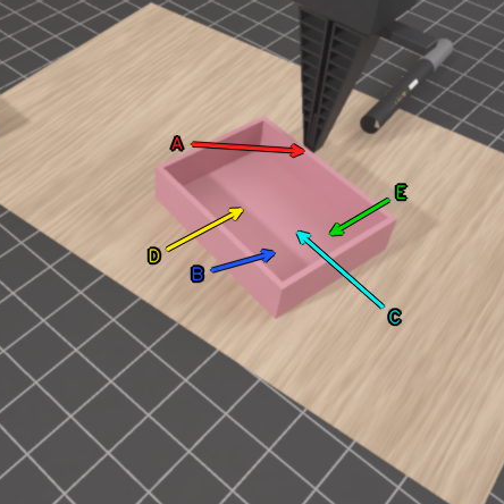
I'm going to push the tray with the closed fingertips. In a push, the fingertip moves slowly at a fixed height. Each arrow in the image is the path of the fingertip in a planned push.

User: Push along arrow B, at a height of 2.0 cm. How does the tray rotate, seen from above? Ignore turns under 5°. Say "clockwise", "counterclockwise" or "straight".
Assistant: counterclockwise
